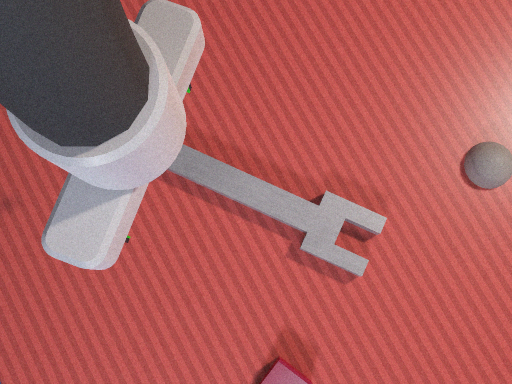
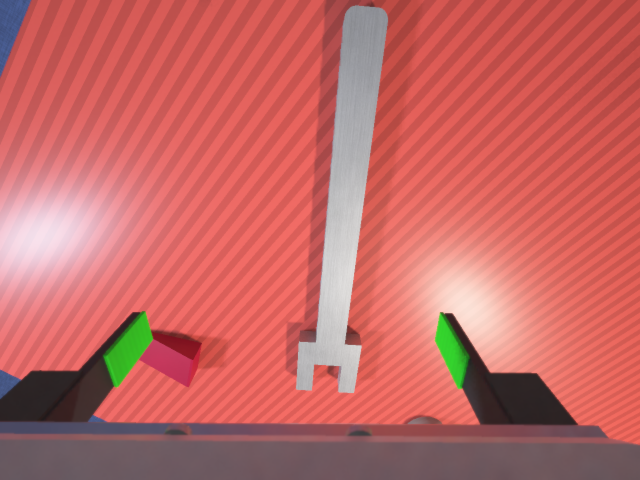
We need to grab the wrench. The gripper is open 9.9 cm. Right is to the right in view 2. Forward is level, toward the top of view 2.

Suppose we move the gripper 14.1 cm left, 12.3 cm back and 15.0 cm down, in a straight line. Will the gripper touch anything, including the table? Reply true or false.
true
